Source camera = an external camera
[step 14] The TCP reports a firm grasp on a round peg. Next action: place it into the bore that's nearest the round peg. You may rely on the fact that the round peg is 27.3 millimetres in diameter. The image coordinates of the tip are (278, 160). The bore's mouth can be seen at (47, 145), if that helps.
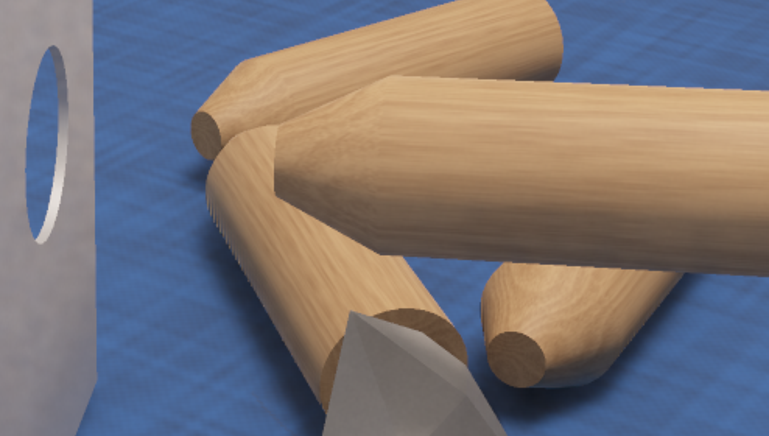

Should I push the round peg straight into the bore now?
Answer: Yes. It's lined up and straight, so slide it straight in.
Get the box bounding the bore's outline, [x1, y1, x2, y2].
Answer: [25, 45, 68, 243]
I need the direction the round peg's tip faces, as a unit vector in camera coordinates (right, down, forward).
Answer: [-0.98, -0.07, 0.18]
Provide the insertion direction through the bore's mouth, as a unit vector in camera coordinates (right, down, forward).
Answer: [-0.98, -0.09, 0.17]
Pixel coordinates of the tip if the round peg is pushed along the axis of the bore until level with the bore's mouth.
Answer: (48, 144)
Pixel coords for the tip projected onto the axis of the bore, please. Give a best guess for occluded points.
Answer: (277, 161)
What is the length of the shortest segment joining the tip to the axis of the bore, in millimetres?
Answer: 0.5 mm
